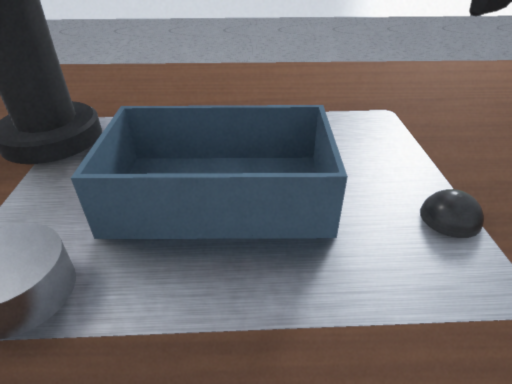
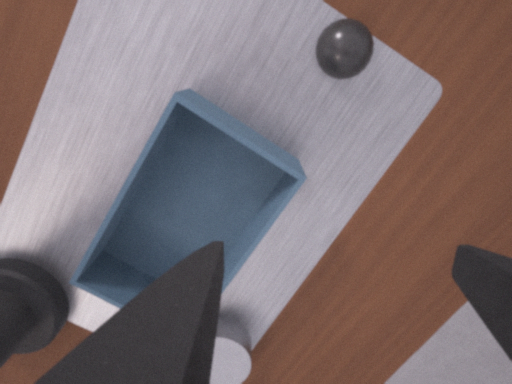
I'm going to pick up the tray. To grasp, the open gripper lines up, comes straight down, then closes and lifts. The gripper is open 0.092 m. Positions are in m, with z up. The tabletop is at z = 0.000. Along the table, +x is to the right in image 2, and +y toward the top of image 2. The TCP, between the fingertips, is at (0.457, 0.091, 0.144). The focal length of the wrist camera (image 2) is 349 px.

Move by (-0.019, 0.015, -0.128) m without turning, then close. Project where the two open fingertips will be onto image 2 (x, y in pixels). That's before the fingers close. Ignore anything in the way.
(213, 150) and (339, 151)

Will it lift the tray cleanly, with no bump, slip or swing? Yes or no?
Yes

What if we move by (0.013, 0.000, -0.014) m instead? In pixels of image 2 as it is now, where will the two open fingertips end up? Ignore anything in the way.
(256, 240) and (466, 243)

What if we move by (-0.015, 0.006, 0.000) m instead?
(184, 241) and (417, 245)
